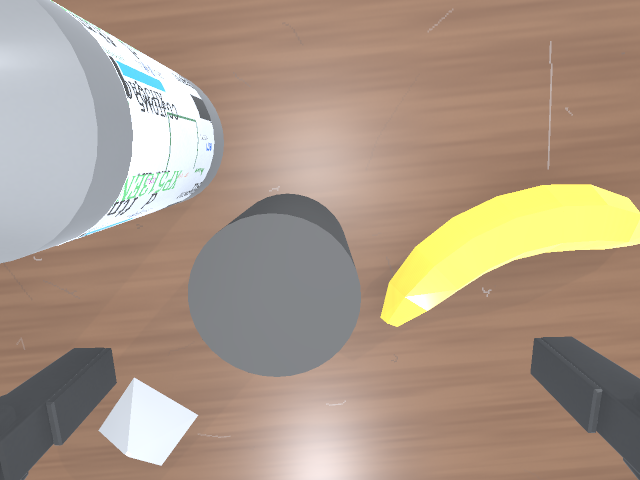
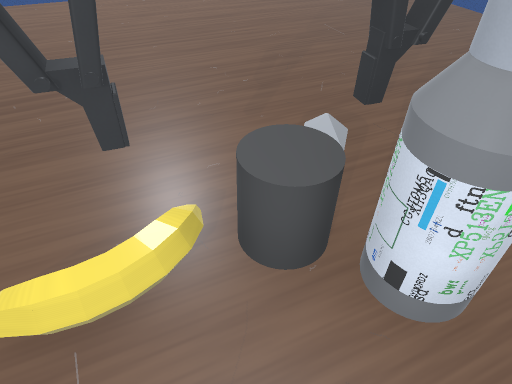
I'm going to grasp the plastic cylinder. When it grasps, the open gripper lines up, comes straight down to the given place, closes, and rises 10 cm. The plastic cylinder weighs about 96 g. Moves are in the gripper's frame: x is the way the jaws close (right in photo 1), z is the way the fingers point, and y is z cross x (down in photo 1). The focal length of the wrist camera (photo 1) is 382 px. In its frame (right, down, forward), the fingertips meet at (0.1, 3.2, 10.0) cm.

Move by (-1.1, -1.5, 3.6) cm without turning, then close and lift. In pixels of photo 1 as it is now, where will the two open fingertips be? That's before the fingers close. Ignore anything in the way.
(130, 269) and (445, 262)

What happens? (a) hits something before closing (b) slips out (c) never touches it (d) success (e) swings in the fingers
d
